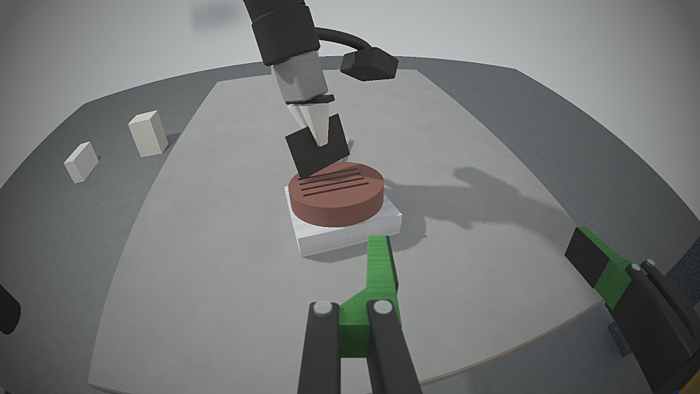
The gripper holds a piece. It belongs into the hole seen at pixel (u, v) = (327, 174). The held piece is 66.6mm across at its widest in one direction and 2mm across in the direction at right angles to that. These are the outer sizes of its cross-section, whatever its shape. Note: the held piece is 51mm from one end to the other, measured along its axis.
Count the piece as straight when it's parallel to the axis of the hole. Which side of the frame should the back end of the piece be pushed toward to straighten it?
Right
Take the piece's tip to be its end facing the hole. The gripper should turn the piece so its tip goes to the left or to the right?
So the tip goes to the left.
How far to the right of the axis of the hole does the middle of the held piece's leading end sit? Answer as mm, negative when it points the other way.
-1
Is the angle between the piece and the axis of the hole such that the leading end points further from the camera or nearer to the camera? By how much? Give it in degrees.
2 degrees nearer
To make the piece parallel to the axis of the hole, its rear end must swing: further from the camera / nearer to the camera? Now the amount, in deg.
2 degrees nearer
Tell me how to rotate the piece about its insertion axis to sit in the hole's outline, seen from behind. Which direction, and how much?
Clockwise, 18 degrees
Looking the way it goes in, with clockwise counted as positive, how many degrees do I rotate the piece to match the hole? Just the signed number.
+18
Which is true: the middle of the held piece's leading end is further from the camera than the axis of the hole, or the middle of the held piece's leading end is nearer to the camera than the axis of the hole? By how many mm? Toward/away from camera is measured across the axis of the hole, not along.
Unclear from this view: somewhere between 1 mm further and 12 mm further. A closer look or another angle would help.
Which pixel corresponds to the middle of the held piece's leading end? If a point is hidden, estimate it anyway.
(326,166)
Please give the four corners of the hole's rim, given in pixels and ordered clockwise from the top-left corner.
(297,178), (356,168), (357,169), (297,180)
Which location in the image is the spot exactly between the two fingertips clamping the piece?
(320,144)
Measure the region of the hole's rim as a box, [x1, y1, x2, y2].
[297, 168, 357, 180]
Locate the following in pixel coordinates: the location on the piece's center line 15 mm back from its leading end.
(322,154)
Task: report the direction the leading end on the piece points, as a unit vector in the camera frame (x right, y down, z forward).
[0.26, 0.84, 0.48]
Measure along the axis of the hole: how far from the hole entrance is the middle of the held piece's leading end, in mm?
7 mm
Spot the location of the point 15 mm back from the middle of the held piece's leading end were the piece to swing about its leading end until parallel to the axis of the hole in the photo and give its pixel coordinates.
(325,154)
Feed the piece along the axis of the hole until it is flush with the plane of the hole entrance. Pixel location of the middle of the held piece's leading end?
(326,172)
